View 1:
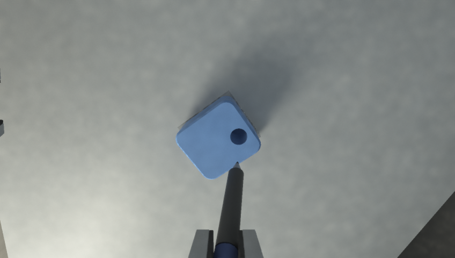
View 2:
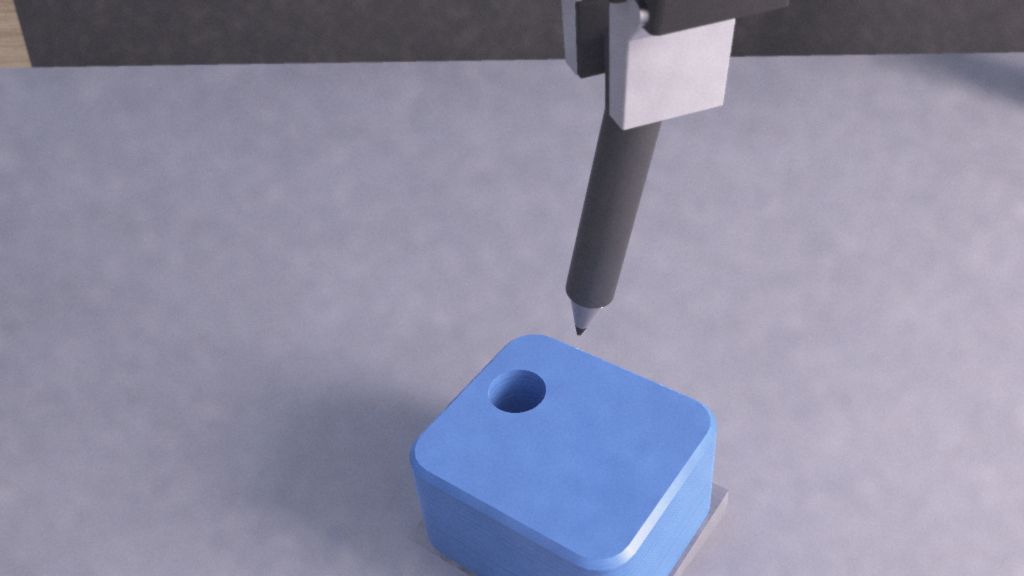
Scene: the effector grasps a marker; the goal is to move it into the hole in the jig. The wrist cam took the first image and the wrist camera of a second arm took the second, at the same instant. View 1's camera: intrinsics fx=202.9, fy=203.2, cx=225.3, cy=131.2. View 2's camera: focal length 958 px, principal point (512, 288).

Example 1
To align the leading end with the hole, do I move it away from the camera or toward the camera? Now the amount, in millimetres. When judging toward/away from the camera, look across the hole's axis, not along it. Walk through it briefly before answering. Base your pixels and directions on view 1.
View 1: leading end at (237, 162), hole at (238, 136)
View 2: leading end at (579, 333), hole at (517, 390)
Let g be the gap along the axis, d the offset away from view 1's camera, and s the offset to the right in view 1
s ≈ -4.9 mm
In view 1 it looks 23.0 mm out along the axis: 0.32 g + 0.95 d + 0.04 s = 23.0
In view 2 it looks 13.8 mm out along the axis: 0.68 g + 0.29 d + 0.67 s = 13.8
Solving: g = 17.2 mm, d = 18.6 mm
=> Toward, 18.6 mm
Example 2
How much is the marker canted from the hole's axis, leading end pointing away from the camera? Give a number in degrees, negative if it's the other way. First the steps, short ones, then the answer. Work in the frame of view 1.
Leading end at (237, 162)
50 mm back along its center line: (232, 202)
If it were straight, that would be at (241, 193)
The difference has a component of 8.9 px away from the camera
At about 1.23 px/mm, that's 8.9 / 1.23 = 7.2 mm
Its back end leans asin(7.2 / 50) = 8° that way, so its leading end points toward the camera
=> -8
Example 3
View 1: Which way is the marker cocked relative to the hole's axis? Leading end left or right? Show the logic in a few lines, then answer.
Leading end at (237, 162)
50 mm back along its center line: (232, 202)
If it were straight, that would be at (241, 193)
The difference has a component of 10.6 px left
At about 1.42 px/mm, that's 10.6 / 1.42 = 7.5 mm
Its back end leans asin(7.5 / 50) = 9° that way, so its leading end points right
=> Right
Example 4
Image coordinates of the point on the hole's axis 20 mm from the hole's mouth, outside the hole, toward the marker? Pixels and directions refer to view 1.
(240, 143)
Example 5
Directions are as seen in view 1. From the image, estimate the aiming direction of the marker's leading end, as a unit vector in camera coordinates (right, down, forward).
[0.12, -0.44, 0.89]
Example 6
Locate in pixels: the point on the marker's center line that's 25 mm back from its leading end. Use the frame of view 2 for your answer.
(594, 270)
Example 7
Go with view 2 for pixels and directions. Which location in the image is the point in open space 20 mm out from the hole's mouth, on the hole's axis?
(511, 341)
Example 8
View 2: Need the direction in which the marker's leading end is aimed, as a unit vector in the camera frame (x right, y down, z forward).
[-0.12, 0.70, 0.70]
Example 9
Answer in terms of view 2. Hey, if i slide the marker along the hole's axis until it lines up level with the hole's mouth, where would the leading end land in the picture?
(581, 375)
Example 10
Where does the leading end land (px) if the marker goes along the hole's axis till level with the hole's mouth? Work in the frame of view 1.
(236, 154)
